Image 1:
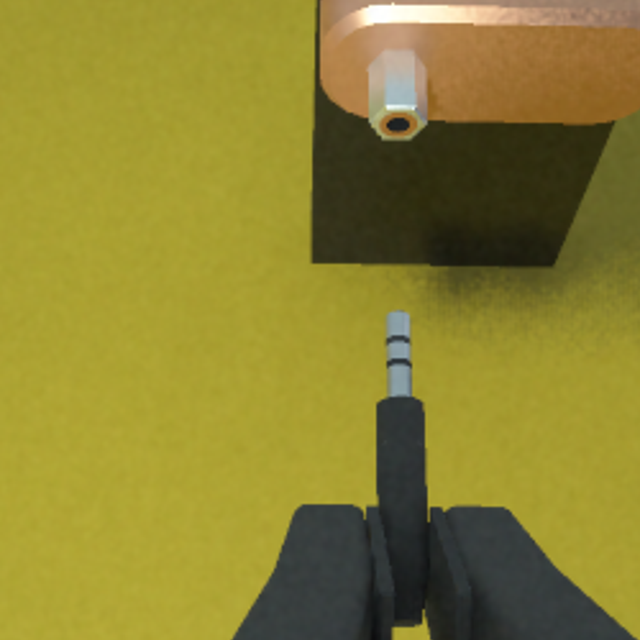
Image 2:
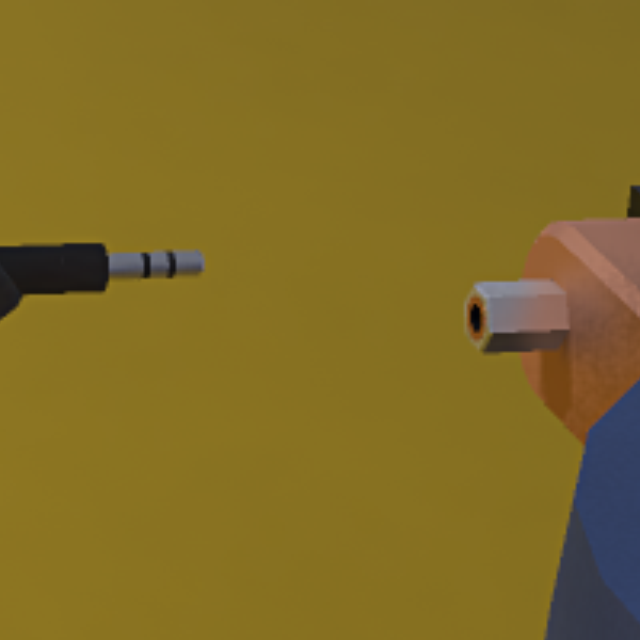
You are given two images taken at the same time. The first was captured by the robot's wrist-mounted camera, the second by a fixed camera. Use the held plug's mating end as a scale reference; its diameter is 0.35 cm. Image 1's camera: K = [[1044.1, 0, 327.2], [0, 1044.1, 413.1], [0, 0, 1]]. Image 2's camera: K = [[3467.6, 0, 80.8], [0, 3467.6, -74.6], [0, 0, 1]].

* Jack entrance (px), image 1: (398, 124)
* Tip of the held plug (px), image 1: (397, 314)
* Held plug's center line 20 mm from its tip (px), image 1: (400, 447)
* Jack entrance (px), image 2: (476, 318)
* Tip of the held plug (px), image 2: (201, 263)
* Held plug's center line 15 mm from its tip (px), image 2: (94, 267)
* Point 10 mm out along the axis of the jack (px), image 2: (408, 321)
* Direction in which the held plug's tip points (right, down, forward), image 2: [0.95, -0.01, 0.31]
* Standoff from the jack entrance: 40 mm
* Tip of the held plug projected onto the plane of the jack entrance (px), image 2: (479, 252)
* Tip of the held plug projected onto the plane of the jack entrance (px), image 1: (391, 86)
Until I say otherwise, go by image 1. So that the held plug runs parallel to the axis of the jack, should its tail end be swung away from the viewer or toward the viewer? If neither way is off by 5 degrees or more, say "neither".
neither
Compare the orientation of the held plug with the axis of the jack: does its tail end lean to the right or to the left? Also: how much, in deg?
0 degrees
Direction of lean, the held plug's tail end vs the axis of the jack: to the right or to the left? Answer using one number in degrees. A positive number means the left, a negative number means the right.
0
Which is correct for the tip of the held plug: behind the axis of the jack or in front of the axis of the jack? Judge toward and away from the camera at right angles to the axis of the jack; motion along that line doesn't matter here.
In front
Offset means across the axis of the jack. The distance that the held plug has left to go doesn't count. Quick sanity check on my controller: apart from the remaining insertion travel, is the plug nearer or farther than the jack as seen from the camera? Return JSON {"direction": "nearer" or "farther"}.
{"direction": "nearer"}
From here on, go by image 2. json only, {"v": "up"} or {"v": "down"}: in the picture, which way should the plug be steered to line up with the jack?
{"v": "down"}
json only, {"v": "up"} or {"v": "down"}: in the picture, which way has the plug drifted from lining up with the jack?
{"v": "up"}
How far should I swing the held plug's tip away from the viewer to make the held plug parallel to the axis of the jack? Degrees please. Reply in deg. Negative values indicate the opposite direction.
0
